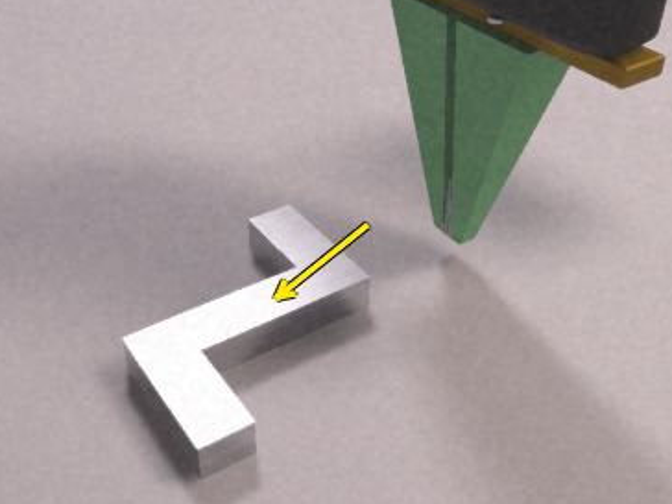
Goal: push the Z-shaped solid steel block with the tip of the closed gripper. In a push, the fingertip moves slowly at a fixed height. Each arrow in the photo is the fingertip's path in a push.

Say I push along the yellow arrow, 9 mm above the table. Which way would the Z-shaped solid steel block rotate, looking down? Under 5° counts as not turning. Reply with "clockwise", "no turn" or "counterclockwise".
no turn
